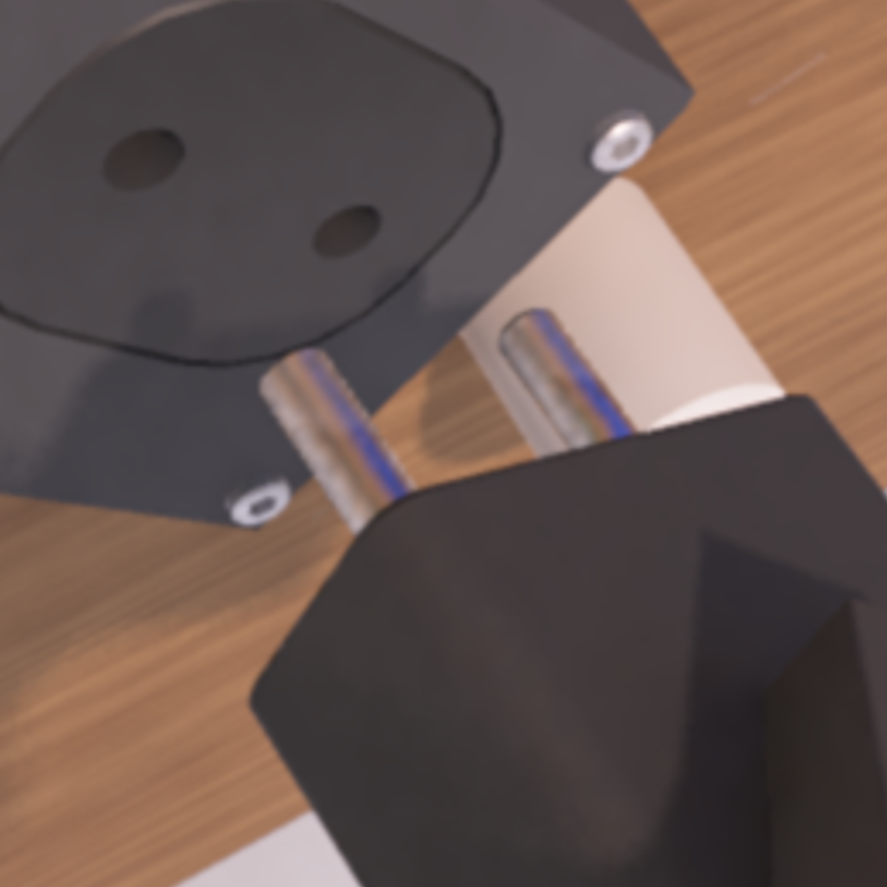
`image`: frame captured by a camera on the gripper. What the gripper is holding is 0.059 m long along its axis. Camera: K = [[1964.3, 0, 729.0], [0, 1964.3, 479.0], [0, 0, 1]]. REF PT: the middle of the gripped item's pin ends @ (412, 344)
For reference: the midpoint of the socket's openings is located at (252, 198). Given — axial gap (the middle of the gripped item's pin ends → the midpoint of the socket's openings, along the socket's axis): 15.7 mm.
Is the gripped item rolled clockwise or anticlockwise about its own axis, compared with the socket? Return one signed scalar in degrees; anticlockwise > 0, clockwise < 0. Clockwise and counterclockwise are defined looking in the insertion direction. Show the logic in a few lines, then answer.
Across its tip, its midline runs from (397, 366) to (426, 322)
Matched to the socket, that would run from (390, 366) to (434, 322)
So it's rolled about 20° anticlockwise
=> +20

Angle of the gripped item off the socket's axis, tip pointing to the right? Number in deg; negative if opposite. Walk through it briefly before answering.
Tip at (412, 344)
30 mm back along its center line: (684, 737)
If it were straight, that would be at (653, 740)
The difference has a component of 28.8 px to the right
At about 17.71 px/mm, that's 28.8 / 17.71 = 1.6 mm
Its back end leans asin(1.6 / 30) = 3° that way, so its tip points to the left
=> -3

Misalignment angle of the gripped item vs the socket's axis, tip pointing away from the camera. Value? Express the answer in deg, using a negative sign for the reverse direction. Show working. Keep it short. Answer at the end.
Tip at (412, 344)
30 mm back along its center line: (684, 737)
If it were straight, that would be at (653, 740)
The difference has a component of 17.1 px further from the camera
At about 5.39 px/mm, that's 17.1 / 5.39 = 3.2 mm
Its back end leans asin(3.2 / 30) = 6° that way, so its tip points nearer to the camera
=> -6
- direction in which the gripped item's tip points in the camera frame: [-0.57, -0.77, 0.29]
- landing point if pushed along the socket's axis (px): (303, 166)
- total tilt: 7°
